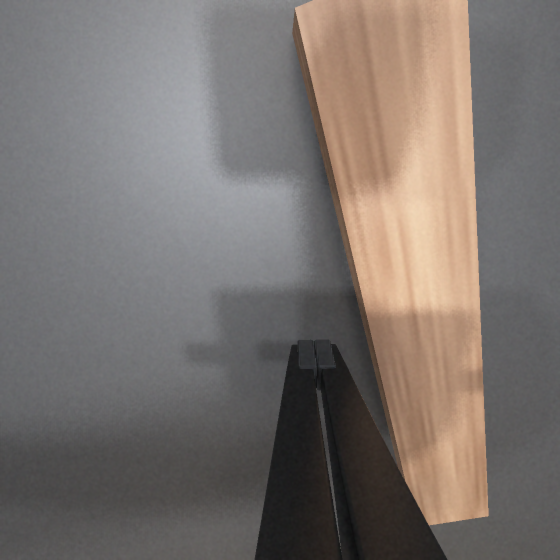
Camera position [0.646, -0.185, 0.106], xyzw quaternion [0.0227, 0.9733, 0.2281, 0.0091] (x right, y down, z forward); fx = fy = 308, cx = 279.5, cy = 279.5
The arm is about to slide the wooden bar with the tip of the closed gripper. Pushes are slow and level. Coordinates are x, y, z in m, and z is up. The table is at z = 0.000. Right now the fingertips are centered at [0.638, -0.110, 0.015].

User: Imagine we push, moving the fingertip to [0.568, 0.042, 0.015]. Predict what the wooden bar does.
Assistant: It slides along with almost no turn.
